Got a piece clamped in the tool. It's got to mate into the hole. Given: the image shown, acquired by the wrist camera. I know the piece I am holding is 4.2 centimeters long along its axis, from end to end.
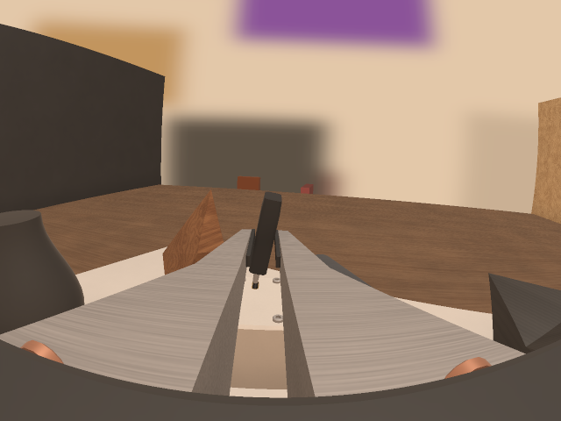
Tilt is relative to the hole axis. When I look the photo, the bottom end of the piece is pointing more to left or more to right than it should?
left
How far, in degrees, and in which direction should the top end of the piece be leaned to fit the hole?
10° to the left
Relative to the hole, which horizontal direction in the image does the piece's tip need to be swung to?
Right
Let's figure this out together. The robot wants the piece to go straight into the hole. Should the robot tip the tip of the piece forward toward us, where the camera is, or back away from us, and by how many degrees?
Forward toward us, 6 degrees.
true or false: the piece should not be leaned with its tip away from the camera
true
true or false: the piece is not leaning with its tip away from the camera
false
